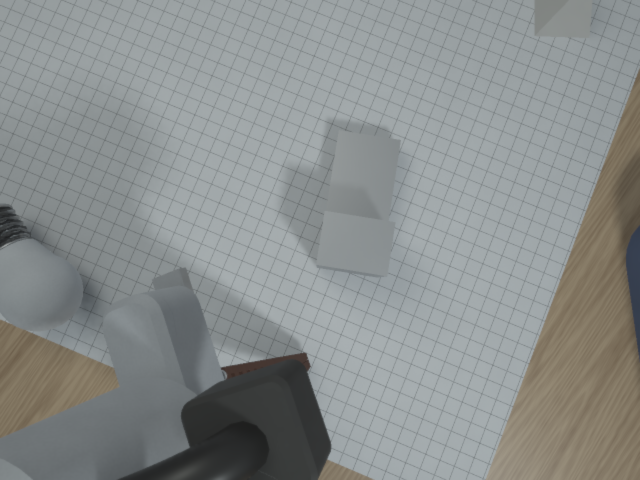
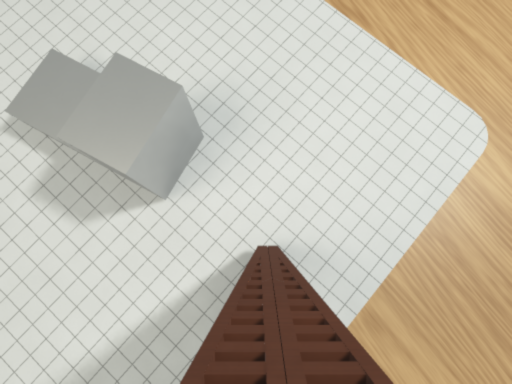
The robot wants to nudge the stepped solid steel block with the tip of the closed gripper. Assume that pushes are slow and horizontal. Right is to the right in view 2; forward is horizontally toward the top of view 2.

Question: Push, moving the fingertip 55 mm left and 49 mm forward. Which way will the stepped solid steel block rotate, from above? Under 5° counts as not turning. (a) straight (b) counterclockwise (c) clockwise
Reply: a
